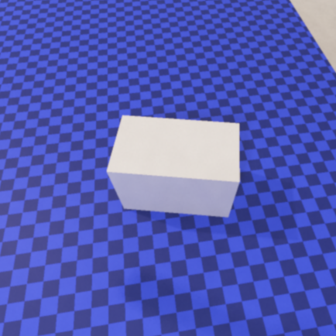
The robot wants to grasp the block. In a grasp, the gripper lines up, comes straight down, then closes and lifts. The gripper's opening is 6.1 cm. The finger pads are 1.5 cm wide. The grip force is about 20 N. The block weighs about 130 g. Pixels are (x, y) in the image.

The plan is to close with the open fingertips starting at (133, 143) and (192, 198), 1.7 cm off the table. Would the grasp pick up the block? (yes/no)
no
